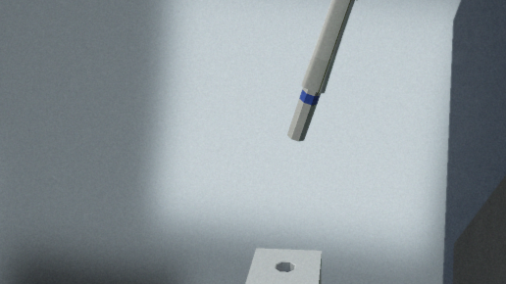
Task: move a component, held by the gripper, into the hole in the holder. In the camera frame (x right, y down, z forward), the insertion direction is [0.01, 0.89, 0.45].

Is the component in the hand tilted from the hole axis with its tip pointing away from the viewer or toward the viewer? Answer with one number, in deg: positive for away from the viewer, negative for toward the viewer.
13
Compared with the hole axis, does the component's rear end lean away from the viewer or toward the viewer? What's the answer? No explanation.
Toward
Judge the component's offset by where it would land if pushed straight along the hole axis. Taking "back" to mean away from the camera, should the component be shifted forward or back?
forward
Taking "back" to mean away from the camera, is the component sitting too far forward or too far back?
too far back
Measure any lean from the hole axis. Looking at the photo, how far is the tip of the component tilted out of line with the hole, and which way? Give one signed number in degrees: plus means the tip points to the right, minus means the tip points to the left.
-17°
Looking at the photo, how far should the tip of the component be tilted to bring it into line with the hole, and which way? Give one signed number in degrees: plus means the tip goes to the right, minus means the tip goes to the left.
17°
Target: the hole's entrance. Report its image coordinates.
[285, 266]
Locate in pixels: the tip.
[296, 136]
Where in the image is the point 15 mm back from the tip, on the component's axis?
[320, 64]
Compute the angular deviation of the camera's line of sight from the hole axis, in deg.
59
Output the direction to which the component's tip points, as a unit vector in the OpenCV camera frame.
[-0.28, 0.73, 0.62]
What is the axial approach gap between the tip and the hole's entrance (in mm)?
27.6
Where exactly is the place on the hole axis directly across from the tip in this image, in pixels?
[283, 139]
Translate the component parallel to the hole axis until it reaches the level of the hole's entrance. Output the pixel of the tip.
[296, 261]
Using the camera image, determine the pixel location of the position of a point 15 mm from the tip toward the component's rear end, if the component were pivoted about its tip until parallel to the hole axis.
[295, 54]
